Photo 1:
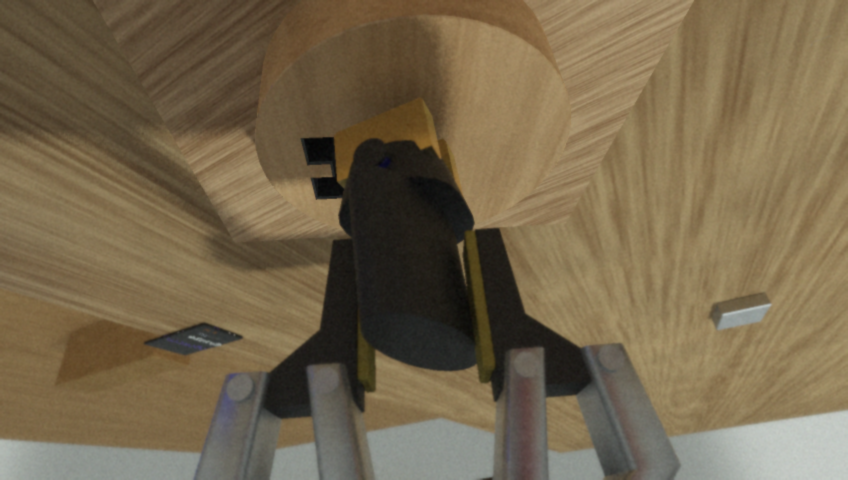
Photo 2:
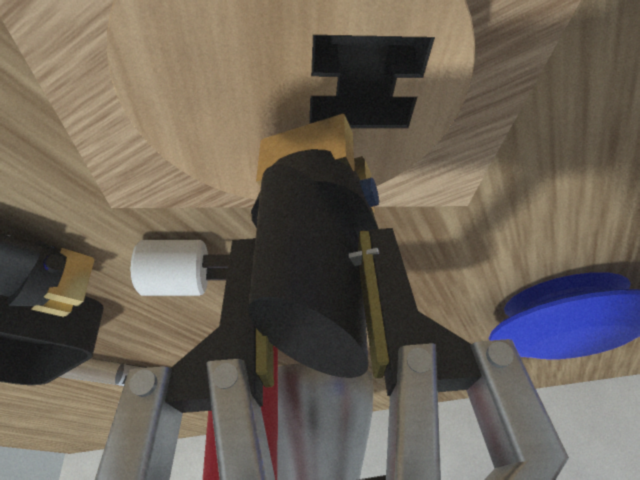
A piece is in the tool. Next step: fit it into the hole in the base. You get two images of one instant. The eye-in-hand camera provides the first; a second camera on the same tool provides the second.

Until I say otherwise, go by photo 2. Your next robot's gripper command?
Swing the piece's rear end 3 deg right, pivoting on its tip. Roll it 25 deg clockwise, as seen from its rear end. Shift the piece 14.2 mm right and 15.6 mm towards the camera. Then slide it straight in.
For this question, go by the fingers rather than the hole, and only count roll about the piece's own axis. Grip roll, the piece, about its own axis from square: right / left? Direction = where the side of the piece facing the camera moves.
left
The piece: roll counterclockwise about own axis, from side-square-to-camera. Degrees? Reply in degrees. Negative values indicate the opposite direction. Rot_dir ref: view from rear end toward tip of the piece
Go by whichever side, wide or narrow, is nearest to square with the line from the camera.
23
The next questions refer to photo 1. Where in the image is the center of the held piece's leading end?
[396, 142]
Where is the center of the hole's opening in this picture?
[356, 169]
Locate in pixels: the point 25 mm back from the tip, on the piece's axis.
[409, 224]
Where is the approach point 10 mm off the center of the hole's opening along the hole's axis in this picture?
[357, 196]
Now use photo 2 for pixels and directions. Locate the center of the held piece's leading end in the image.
[318, 154]
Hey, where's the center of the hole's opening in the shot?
[366, 86]
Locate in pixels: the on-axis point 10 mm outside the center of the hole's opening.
[370, 114]
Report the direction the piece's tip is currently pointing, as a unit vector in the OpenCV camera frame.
[0.00, -0.83, 0.55]
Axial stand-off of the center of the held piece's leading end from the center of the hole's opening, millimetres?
6.4 mm
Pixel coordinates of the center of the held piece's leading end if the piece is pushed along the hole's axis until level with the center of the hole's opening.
[317, 138]
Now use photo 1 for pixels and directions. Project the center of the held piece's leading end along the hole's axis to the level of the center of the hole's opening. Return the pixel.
[395, 124]
